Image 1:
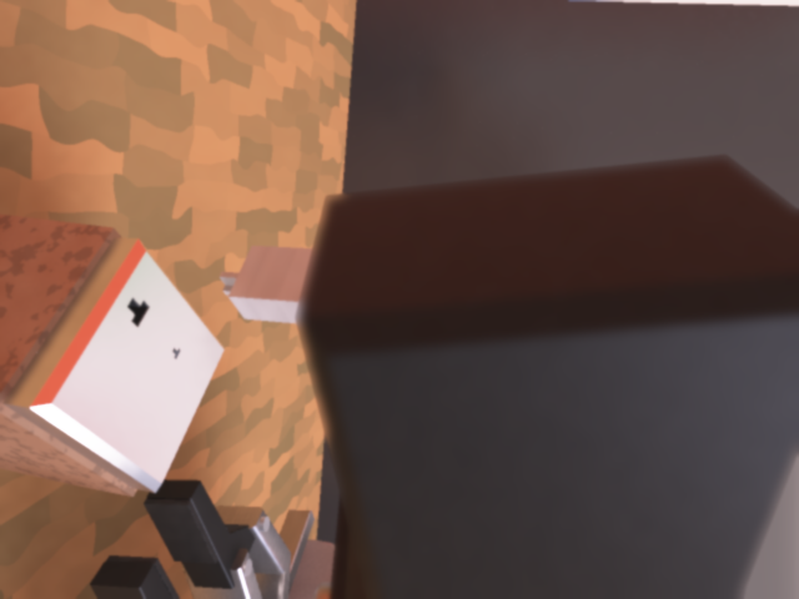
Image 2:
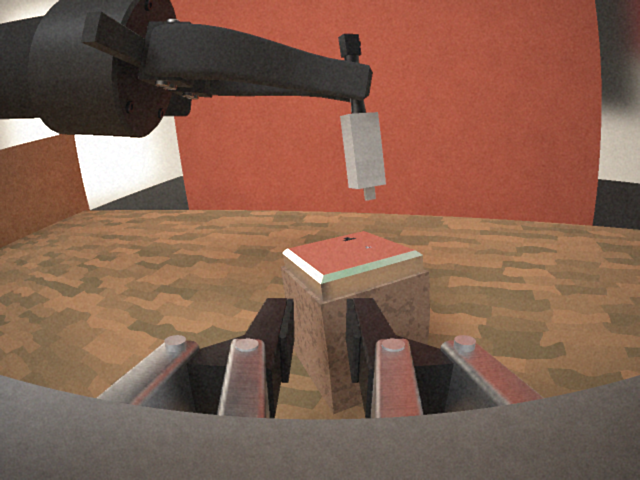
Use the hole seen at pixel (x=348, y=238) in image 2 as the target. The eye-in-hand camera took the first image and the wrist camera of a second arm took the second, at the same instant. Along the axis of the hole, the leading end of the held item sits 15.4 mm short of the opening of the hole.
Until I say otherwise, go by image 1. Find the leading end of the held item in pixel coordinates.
(224, 280)
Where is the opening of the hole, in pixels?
(137, 309)
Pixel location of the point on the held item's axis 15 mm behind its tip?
(287, 284)
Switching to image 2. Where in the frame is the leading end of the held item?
(368, 199)
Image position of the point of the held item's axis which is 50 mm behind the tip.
(354, 80)
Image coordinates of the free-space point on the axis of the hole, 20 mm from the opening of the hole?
(342, 192)
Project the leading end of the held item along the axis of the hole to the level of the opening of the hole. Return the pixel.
(372, 234)
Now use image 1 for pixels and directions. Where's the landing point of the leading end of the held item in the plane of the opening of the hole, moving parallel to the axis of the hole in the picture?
(164, 276)
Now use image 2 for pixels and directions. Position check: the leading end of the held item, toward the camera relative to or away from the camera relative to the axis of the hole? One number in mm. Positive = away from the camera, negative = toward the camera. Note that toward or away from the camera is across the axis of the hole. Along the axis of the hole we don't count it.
3.0
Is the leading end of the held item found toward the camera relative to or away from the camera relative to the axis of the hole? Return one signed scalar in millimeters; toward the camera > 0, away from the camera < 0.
-3.0
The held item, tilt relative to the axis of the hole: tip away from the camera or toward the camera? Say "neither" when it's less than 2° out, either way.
neither
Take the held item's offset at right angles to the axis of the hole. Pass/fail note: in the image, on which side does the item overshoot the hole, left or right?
Right
